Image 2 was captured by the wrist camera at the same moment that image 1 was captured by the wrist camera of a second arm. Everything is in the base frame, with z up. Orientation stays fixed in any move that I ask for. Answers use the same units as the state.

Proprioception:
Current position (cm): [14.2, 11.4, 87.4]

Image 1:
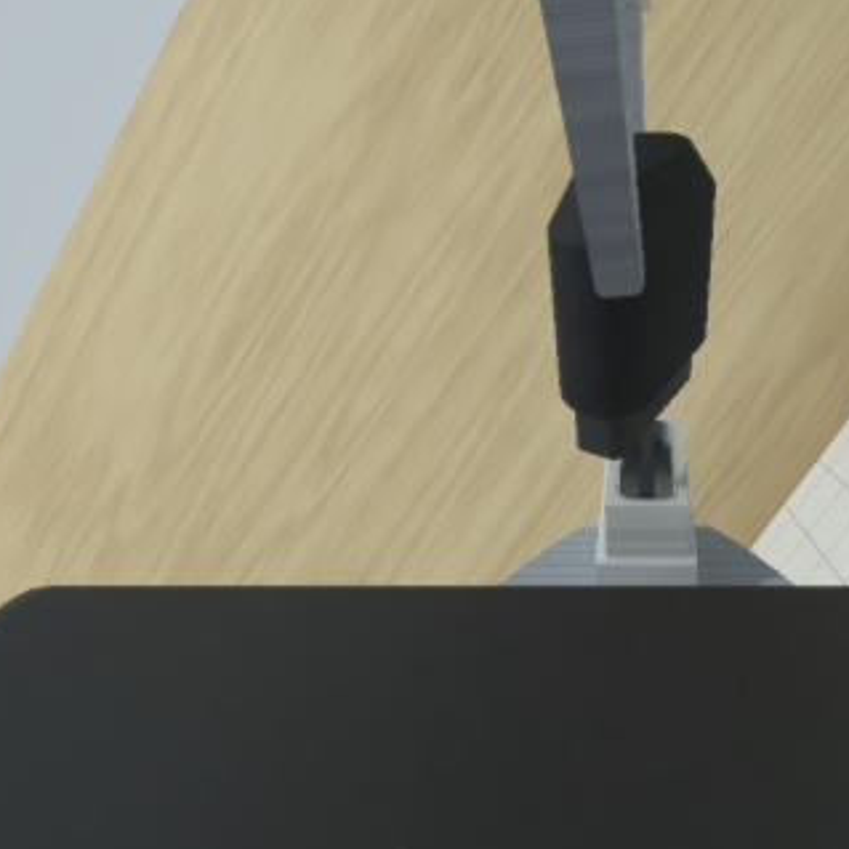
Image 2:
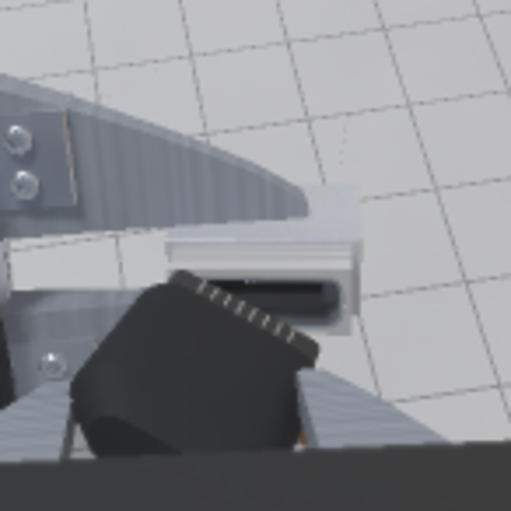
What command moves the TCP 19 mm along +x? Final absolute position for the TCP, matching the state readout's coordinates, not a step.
[16.1, 11.4, 87.4]
